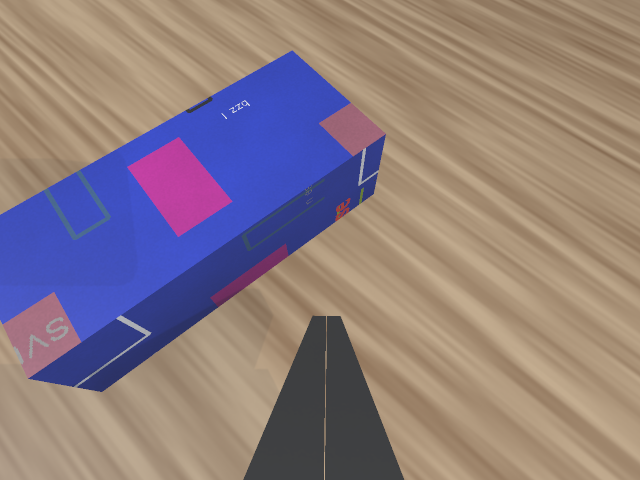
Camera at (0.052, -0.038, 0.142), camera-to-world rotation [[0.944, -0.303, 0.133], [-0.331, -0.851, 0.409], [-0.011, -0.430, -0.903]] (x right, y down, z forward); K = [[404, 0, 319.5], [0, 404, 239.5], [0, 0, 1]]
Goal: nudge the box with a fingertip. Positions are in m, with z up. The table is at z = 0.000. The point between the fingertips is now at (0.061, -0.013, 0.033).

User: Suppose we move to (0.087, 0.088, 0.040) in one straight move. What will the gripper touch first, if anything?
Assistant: The box

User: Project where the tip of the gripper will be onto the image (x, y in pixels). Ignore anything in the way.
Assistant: (299, 39)

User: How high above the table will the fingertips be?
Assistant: 0.040 m
